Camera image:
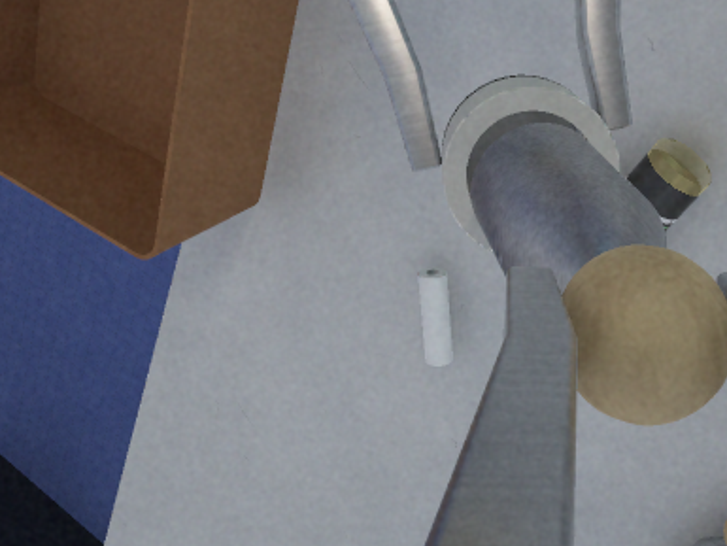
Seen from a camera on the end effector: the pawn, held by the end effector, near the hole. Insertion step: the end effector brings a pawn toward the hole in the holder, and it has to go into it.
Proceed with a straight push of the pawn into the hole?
No. Swing the pawn's tail end 8° to the left and 7° toward the top of the picture, pivoting on its leading end. Then slide it straight in.
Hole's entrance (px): (531, 175)
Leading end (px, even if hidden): (536, 187)
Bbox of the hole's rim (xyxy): [466, 110, 597, 238]
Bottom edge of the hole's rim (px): (530, 238)
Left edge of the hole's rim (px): (466, 175)
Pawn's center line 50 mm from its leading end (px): (628, 313)
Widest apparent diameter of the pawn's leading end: 131 px
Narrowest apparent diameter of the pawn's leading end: 118 px
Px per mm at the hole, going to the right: 4.9
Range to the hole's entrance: 18.1 cm
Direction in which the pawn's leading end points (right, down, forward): [-0.15, -0.31, 0.94]
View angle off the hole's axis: 14°
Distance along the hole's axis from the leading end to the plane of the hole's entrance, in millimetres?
Can't tell exactly when looking along the axis: roughly 0 to 15 mm. A side view would help.
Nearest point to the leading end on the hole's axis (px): (537, 186)
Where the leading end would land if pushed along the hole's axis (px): (531, 176)
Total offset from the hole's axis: 0.1 mm
